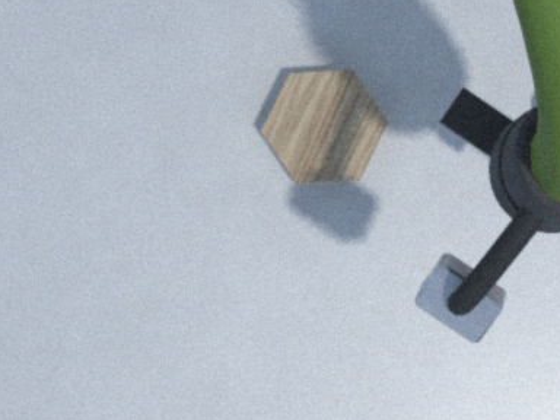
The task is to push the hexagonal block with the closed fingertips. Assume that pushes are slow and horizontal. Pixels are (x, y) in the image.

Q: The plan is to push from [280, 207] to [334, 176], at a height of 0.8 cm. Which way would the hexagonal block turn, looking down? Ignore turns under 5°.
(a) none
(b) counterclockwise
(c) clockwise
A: b
